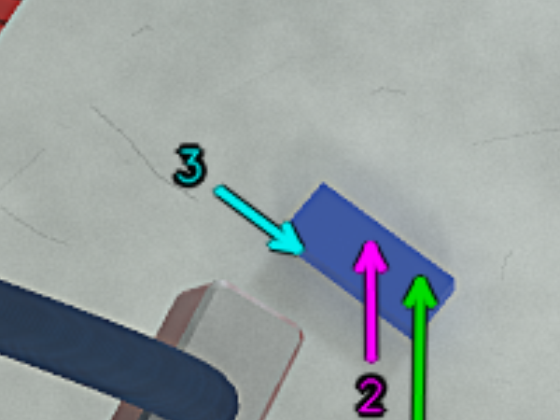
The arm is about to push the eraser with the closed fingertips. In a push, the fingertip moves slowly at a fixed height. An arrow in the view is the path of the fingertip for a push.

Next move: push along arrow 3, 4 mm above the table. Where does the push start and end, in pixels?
From [219, 190] to [297, 248]

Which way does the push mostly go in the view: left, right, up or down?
right

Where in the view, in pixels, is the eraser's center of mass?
[367, 261]

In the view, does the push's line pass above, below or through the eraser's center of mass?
Below it

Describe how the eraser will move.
It slides, and turns counterclockwise by about 5° (seen from above).
